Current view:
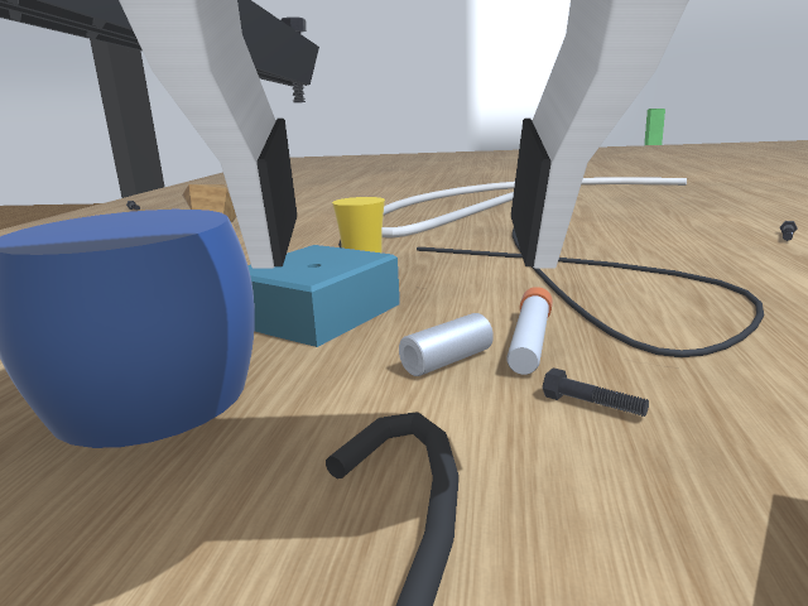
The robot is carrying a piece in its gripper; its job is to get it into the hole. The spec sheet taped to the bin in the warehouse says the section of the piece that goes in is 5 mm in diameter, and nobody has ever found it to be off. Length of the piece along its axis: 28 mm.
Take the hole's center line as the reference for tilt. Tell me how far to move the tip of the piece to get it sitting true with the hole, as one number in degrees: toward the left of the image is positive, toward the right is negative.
-2°
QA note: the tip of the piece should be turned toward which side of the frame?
Right
